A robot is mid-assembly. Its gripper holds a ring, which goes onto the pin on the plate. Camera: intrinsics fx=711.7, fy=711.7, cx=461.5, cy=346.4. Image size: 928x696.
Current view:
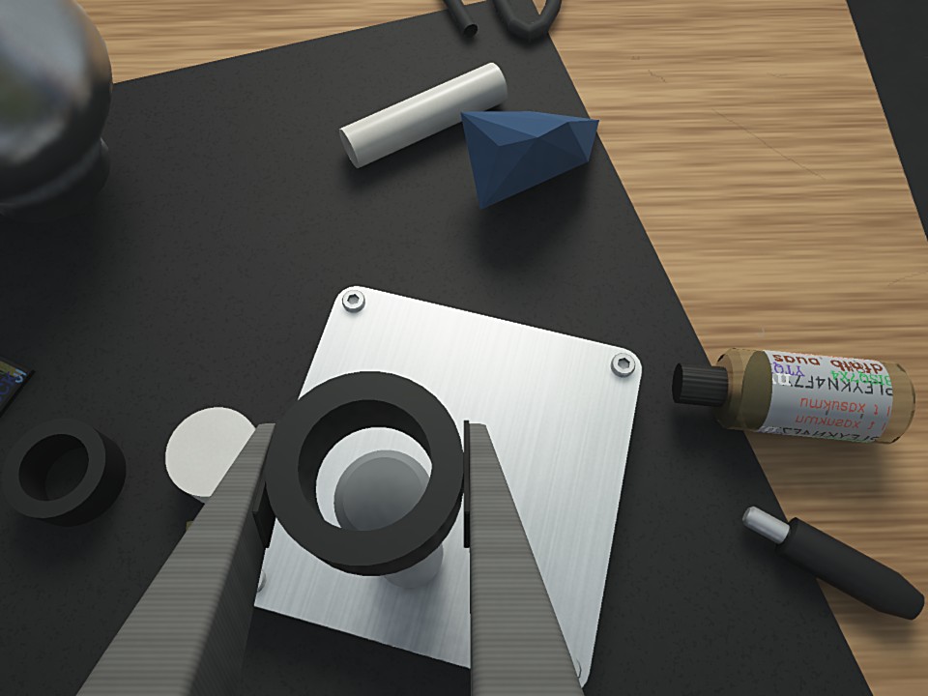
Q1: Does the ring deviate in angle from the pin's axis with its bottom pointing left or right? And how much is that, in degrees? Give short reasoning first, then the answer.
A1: Bottom at (375, 484)
10 mm back along its center line: (367, 468)
If it were straight, that would be at (367, 467)
The difference has a component of 0.0 px left
At about 7.37 px/mm, that's 0.0 / 7.37 = 0.0 mm
Its top leans asin(0.0 / 10) = 0° that way
Final answer: 0°

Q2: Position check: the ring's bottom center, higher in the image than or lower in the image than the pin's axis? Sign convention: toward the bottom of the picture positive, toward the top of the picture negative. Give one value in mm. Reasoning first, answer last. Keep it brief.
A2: Bottom at (375, 484), pin at (382, 496)
Gap along the axis ≈ 10.6 mm
Pushed straight on, it lands at (383, 499)
Its miss has a component of 3.4 px toward the bottom of the picture
Scale that way ≈ 6.17 px/mm
Offset = 3.4 / 6.17 = 0.6 mm
Final answer: +0.6

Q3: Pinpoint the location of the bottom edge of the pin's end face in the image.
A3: (381, 537)

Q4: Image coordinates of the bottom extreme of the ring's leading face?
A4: (371, 576)

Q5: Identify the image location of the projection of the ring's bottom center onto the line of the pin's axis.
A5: (375, 480)

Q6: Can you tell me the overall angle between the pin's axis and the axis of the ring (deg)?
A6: 0
